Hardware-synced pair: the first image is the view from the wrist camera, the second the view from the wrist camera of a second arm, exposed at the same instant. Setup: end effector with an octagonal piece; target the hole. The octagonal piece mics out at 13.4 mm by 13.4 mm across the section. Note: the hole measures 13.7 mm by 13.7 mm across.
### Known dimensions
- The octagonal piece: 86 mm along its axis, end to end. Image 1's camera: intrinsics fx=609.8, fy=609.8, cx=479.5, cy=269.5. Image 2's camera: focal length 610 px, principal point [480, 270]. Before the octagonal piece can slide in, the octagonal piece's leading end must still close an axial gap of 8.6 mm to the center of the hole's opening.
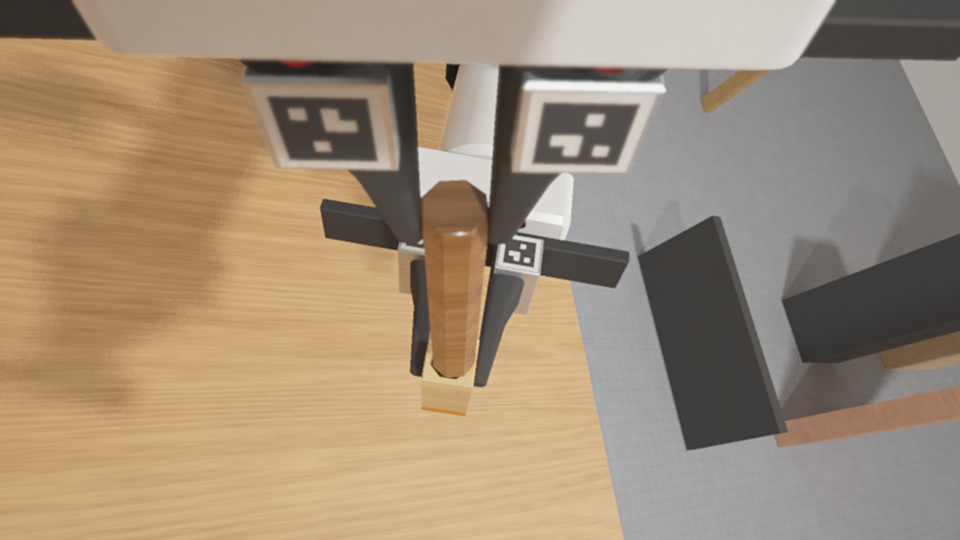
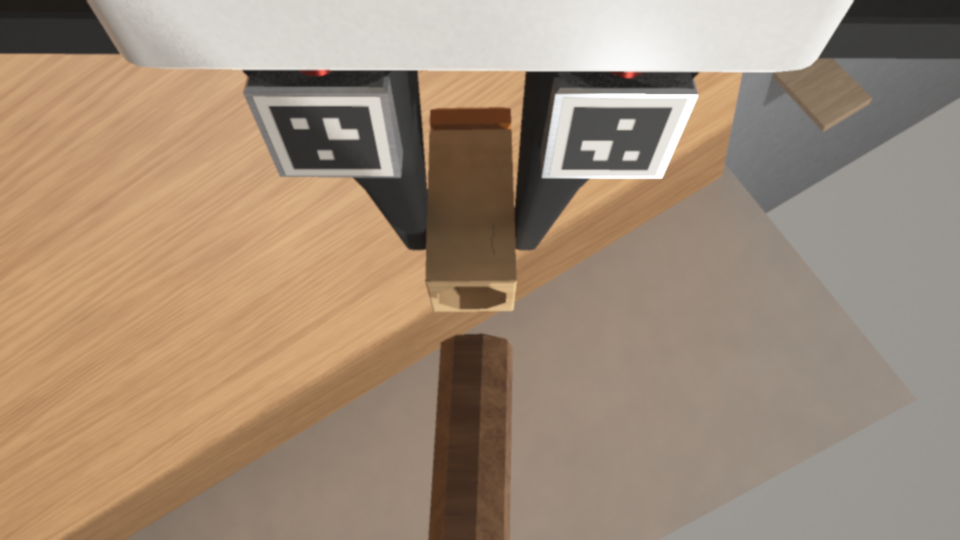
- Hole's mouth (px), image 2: [472, 298]
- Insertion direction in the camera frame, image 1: [-0.08, 0.46, 0.88]
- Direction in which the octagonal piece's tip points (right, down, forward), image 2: [0.04, -0.92, 0.39]
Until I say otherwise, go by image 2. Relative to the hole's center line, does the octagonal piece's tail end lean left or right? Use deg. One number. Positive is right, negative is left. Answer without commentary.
-3
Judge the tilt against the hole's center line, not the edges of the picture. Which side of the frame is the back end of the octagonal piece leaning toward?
Left
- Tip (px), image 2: [477, 343]
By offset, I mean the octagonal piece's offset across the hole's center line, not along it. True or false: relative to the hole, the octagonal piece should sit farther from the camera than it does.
False
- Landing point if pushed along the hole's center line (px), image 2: [476, 302]
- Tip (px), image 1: [453, 357]
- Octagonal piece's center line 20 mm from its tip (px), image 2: [472, 447]
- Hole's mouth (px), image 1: [450, 358]
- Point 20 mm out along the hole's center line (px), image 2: [472, 399]
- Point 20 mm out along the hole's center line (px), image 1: [453, 337]
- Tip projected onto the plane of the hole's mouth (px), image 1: [452, 366]
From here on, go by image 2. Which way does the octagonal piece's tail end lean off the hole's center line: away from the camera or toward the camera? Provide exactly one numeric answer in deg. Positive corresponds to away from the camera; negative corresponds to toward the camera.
-1
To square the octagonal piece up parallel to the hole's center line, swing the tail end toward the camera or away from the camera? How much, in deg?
Away, 1 deg
